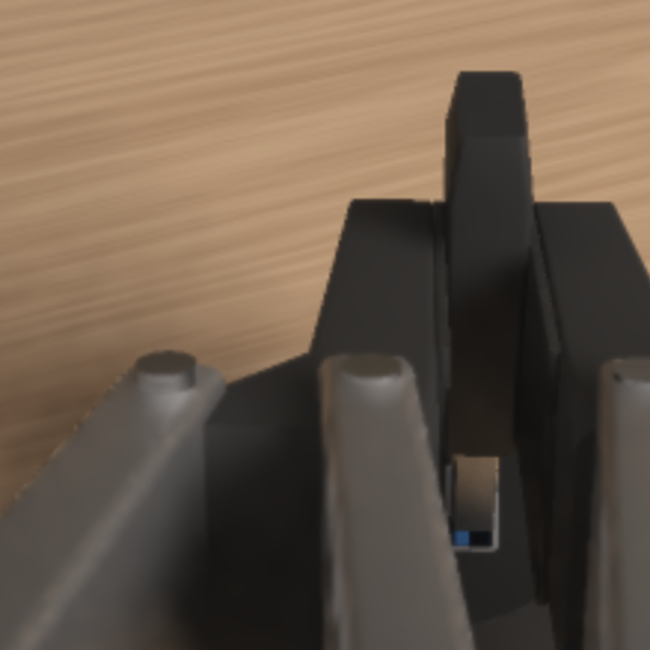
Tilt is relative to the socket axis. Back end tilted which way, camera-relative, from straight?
Toward the camera.
